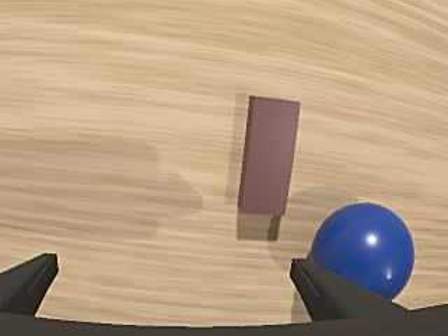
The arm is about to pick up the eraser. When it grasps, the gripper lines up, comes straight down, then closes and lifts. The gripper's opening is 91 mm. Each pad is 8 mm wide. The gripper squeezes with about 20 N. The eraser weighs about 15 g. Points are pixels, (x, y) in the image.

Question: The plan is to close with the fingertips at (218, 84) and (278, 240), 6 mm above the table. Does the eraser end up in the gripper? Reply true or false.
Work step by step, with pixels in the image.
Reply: Way in: clear.
The fingers overlap it by 7 mm from their tips.
They meet a corner or a slope.
That's too steep for friction to hold.
Answer: false
